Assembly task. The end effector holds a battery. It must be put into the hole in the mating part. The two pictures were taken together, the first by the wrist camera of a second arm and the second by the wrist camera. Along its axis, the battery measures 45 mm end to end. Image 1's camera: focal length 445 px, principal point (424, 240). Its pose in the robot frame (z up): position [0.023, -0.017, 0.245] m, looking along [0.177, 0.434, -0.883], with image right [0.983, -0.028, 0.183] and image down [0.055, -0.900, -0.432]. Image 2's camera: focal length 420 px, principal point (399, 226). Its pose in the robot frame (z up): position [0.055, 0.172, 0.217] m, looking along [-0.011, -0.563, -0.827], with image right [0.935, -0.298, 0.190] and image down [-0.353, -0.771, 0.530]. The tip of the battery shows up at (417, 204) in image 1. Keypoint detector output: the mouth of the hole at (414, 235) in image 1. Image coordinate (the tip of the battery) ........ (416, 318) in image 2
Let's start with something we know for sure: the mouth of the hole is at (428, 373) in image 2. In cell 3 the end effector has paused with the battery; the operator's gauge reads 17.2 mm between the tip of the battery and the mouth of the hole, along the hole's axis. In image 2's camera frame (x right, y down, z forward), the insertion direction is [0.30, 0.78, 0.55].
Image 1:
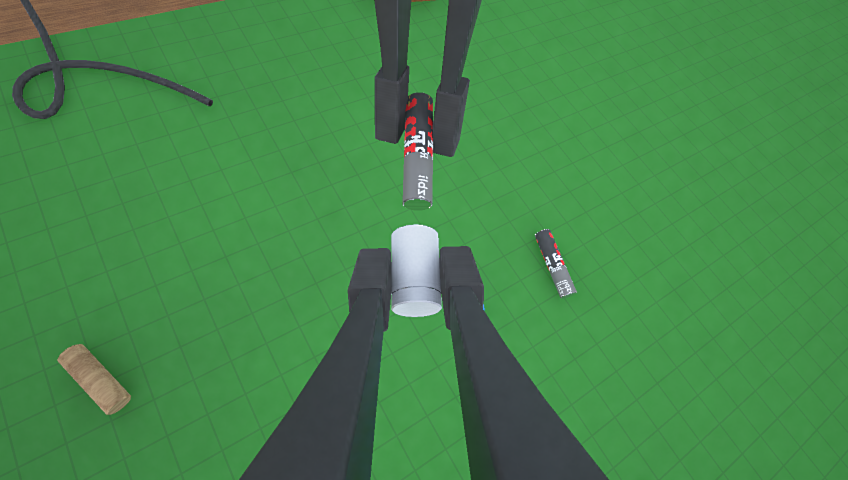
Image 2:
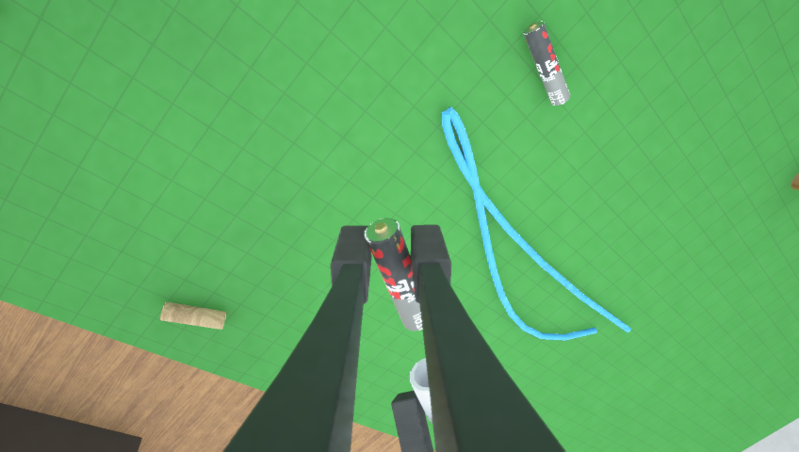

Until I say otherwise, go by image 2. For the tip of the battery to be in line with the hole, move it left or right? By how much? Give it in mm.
Left, 3.9 mm
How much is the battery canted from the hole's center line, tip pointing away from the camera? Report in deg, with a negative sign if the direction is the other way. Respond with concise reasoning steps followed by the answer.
If it were straight, the battery would be seen about 44° from end-on
It's seen about 38° from end-on
Its tail end leans 44 - 38 = 6° toward the camera, so its tip points away from the camera
Answer: 6
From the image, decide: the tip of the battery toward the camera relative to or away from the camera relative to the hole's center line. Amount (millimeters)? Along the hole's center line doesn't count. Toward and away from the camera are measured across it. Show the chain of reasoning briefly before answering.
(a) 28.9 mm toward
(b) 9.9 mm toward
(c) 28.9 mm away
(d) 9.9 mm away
Image 2: tip at (416, 318), hole at (428, 373)
Image 1: tip at (417, 204), hole at (414, 235)
Let g be the gap along the axis, d the offset away from image 2's camera, and s the offset to the right in image 2
s ≈ 3.9 mm
In image 2 it looks 18.2 mm out along the axis: 0.6 g + 0.8 d - 0.02 s = 18.2
In image 1 it looks 10.5 mm out along the axis: 0.89 g - 0.44 d - 0.12 s = 10.5
Solving: g = 17.2 mm, d = 9.9 mm
Answer: d
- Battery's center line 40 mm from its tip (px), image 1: (419, 109)
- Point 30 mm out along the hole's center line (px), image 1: (412, 156)
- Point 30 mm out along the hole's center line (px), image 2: (403, 318)
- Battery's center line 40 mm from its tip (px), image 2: (385, 239)
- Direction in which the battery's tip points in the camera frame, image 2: [0.26, 0.72, 0.64]
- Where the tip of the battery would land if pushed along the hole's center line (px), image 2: (429, 348)
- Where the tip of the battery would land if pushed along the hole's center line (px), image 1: (418, 249)
